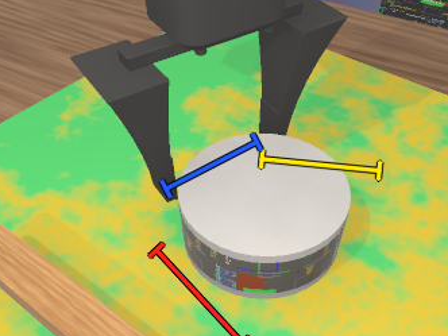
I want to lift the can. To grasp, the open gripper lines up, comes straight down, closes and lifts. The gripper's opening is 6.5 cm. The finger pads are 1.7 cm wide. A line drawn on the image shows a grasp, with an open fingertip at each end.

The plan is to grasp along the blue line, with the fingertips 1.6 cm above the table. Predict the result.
It slips out as the fingers close.
